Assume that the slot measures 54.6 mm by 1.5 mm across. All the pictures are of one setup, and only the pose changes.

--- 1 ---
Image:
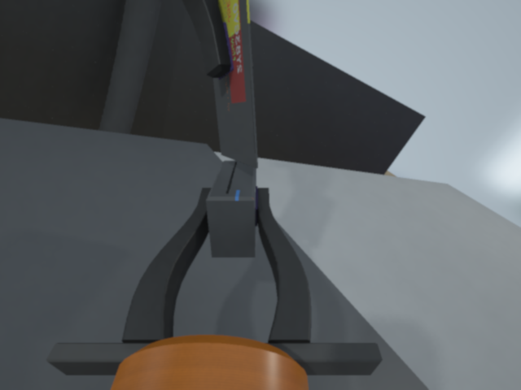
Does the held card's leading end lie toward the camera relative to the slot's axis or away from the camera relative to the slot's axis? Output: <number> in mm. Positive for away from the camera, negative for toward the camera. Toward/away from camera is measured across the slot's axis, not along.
-7.8
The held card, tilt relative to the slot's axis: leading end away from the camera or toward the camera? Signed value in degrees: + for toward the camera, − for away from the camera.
7
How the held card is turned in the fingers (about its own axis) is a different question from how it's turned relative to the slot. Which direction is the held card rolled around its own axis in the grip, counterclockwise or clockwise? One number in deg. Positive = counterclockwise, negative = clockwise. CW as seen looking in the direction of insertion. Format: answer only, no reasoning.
-13
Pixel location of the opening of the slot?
[232, 175]
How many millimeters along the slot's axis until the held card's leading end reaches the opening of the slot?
11.5 mm

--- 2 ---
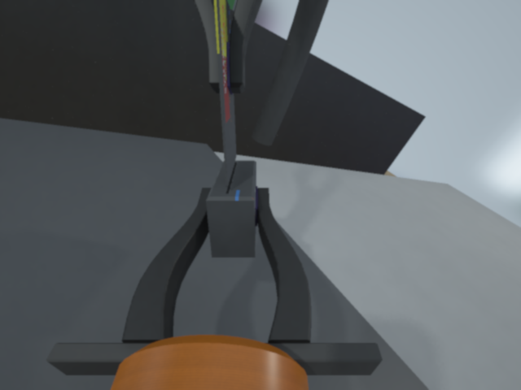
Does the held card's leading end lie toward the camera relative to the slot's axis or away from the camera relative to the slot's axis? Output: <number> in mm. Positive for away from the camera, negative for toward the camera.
0.0
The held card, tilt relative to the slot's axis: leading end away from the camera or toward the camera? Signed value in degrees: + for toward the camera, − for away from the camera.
0
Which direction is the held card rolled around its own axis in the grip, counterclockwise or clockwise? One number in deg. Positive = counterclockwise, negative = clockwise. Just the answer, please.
0
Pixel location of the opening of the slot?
[232, 175]
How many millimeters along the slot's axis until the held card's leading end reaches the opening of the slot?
3.6 mm

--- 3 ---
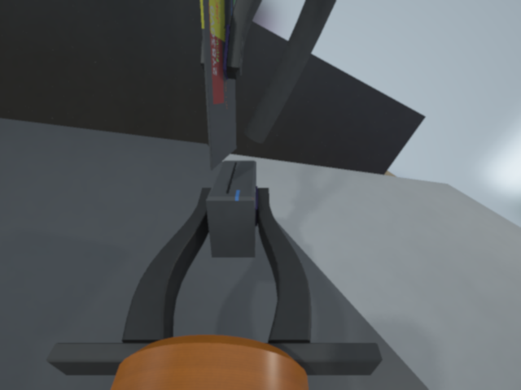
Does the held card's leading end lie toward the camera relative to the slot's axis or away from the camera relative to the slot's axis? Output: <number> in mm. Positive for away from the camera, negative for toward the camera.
-0.7
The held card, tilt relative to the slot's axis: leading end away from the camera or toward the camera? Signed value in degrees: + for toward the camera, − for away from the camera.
3
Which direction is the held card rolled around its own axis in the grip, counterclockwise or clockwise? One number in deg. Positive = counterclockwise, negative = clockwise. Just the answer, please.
-8
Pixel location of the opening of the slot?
[232, 175]
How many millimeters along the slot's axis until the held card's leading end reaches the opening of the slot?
11.3 mm

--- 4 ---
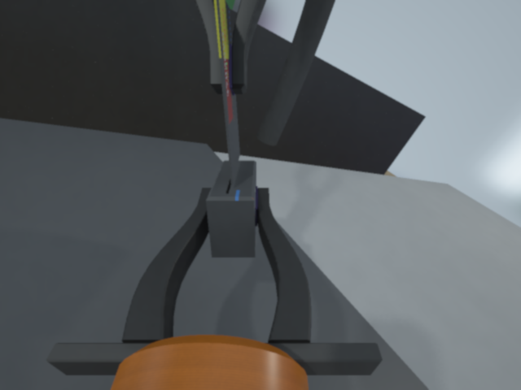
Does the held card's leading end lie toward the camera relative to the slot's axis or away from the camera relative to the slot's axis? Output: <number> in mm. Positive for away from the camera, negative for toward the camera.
4.8
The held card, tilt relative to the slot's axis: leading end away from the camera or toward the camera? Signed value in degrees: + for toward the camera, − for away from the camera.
-1
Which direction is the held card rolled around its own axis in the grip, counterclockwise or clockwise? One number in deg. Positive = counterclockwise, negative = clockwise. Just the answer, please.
1
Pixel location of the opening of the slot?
[232, 175]
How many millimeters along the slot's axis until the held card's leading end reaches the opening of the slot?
3.0 mm

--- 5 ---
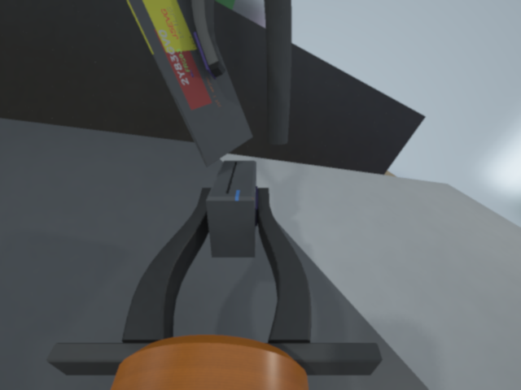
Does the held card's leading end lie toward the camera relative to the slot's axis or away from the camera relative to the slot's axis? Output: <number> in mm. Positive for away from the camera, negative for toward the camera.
13.7
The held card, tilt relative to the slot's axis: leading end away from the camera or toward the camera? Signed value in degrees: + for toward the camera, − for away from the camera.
6
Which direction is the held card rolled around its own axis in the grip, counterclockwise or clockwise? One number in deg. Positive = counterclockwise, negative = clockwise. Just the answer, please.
-28
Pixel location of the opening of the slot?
[232, 175]
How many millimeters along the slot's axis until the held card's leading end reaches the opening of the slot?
11.9 mm

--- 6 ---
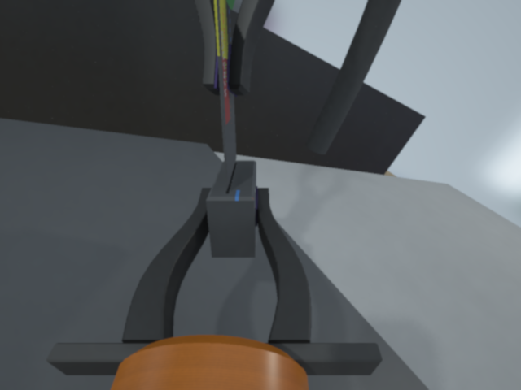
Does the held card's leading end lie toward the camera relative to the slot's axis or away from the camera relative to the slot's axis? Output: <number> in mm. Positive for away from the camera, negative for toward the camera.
0.1
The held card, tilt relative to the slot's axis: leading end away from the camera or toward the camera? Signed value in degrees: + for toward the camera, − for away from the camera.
0
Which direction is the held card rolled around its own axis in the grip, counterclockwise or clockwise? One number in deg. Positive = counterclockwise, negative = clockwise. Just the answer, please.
16
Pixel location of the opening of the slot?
[232, 175]
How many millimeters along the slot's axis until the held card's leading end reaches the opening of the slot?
2.7 mm

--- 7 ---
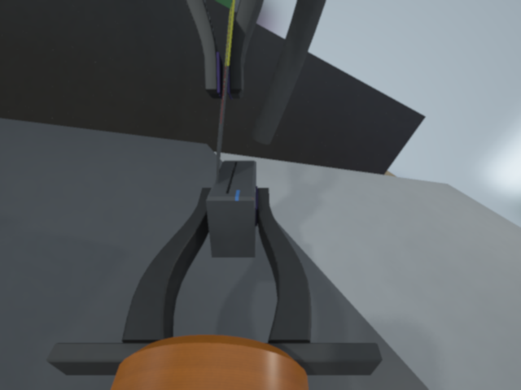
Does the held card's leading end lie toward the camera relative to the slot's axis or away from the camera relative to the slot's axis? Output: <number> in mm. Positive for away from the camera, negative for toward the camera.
13.9
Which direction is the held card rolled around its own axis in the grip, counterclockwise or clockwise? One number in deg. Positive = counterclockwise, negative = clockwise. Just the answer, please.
9
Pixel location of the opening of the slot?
[232, 175]
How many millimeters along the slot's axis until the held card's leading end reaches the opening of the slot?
0.5 mm

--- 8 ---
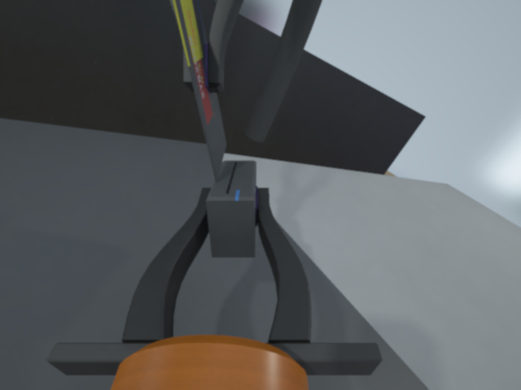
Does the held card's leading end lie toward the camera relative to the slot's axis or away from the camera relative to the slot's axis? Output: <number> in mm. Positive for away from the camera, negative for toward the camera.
15.2
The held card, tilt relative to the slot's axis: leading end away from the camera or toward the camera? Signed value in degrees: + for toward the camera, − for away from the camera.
-8
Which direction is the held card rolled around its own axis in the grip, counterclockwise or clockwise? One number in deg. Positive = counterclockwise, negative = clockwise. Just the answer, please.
1
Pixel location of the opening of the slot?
[232, 175]
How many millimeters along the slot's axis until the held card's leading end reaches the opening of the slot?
4.4 mm
